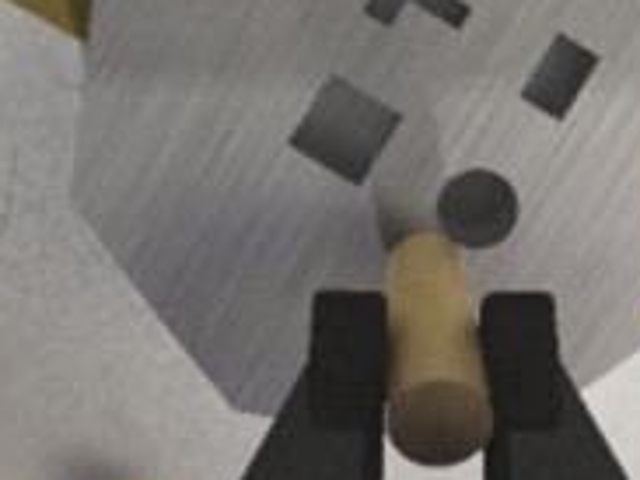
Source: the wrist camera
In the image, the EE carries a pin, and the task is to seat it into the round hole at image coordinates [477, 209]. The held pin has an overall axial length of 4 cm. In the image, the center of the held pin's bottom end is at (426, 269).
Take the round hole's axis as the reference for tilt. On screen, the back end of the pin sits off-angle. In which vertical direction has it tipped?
Down
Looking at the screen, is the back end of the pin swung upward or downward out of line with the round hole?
downward
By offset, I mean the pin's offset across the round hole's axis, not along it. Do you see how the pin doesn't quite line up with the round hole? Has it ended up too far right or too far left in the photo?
It's ended up too far left.
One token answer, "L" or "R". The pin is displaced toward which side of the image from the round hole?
L
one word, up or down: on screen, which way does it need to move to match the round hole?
up
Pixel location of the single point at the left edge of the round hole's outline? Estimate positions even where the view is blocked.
(436, 209)
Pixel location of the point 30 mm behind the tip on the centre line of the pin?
(435, 378)
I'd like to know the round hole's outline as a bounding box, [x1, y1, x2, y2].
[436, 168, 519, 249]
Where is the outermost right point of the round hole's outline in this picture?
(519, 209)
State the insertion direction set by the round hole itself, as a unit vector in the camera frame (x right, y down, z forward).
[0.00, -0.05, 1.00]
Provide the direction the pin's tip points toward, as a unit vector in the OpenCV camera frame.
[-0.01, -0.18, 0.98]
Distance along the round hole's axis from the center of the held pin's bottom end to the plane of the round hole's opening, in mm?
Can't tell exactly when looking along the axis: probably 0 to 8 mm. A look from the side would settle it.
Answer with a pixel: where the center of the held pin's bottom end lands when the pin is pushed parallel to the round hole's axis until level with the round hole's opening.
(425, 263)
